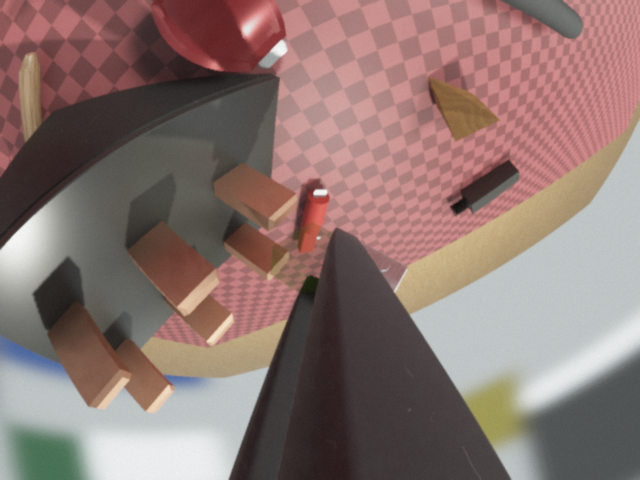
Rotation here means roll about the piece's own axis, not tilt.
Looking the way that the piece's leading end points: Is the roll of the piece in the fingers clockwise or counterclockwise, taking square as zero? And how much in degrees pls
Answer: counterclockwise, 17 degrees
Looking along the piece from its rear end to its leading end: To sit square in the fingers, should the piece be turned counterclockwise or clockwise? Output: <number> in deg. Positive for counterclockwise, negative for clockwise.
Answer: -17
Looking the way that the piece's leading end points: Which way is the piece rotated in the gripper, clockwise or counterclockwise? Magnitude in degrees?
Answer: counterclockwise, 17 degrees
